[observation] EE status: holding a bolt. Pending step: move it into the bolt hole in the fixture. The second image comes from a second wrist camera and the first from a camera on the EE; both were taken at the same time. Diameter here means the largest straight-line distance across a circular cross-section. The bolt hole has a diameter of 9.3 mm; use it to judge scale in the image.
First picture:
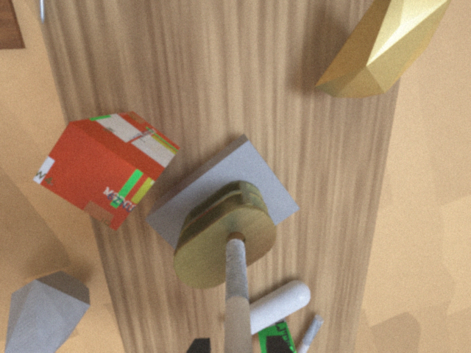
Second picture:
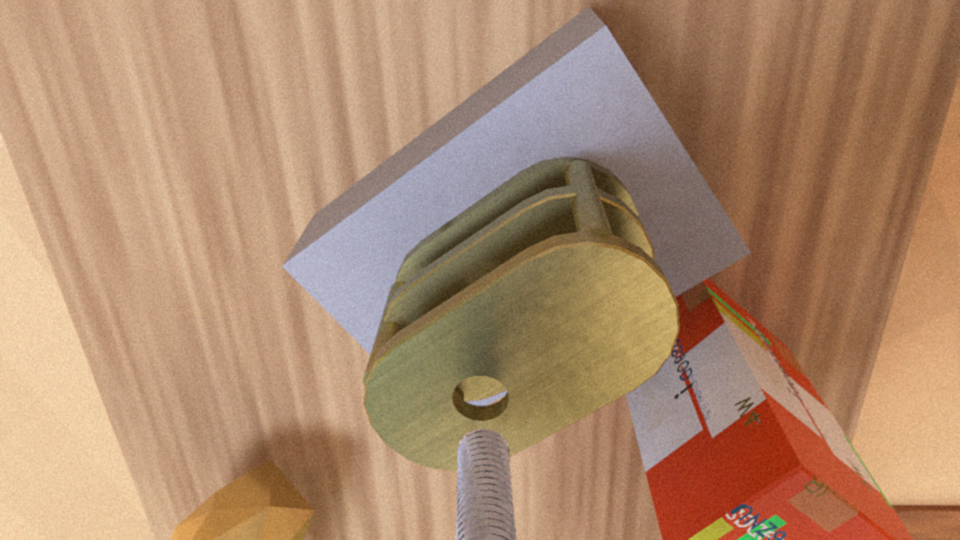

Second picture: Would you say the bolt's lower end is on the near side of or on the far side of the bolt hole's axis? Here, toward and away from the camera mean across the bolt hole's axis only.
Far side
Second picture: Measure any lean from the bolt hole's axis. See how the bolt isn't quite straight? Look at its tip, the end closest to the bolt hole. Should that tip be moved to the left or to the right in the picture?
Right
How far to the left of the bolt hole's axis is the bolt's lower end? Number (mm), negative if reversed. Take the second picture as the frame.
-0.8
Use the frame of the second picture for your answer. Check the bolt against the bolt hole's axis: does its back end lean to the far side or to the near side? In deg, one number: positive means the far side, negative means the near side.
-5
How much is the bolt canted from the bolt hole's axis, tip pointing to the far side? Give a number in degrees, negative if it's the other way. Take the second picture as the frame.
5
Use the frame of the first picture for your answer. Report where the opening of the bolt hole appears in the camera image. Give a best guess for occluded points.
(235, 240)
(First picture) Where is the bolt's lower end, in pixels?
(235, 246)
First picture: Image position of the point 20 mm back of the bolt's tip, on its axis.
(236, 282)
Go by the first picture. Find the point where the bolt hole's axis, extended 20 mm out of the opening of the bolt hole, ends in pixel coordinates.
(239, 268)
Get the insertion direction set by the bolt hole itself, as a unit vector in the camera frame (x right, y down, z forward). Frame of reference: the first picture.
[-0.06, -0.32, 0.95]
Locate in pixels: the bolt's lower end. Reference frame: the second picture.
(483, 448)
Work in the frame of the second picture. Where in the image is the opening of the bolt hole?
(480, 398)
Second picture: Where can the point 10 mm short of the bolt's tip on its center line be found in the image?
(484, 494)
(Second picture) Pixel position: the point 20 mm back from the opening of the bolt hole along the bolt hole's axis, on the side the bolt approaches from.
(476, 492)
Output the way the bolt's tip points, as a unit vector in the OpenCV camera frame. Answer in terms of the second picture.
[-0.01, -0.40, 0.92]
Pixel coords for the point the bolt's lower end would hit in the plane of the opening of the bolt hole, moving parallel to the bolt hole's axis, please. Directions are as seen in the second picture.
(484, 411)
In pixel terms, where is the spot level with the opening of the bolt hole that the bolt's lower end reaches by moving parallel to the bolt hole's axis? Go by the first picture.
(234, 235)
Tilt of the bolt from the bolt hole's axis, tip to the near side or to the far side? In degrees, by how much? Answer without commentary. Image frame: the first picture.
4° to the near side
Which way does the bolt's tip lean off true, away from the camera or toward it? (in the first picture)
Toward
